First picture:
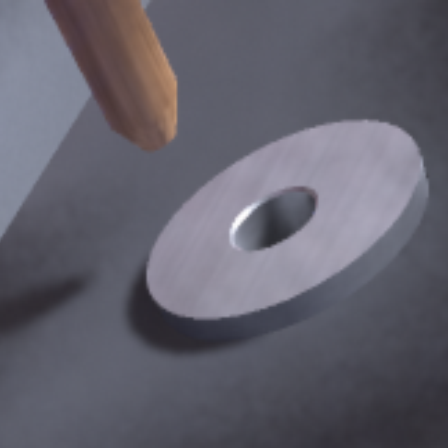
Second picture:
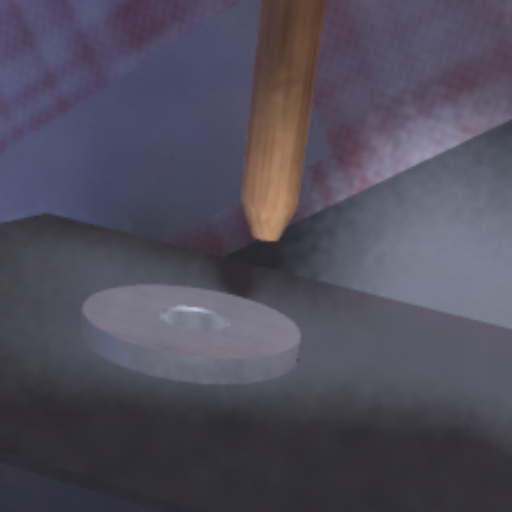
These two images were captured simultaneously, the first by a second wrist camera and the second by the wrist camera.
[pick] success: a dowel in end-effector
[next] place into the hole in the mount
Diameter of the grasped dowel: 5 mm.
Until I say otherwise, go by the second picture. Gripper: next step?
Move the dowel 5 mm left and 6 mm to the near side. Then push it straight in.
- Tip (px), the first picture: (160, 139)
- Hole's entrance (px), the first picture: (272, 218)
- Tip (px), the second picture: (265, 237)
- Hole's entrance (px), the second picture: (195, 318)
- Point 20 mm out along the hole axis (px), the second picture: (218, 48)
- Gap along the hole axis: 6 mm
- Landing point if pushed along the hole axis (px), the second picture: (256, 305)
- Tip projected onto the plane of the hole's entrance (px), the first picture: (191, 206)
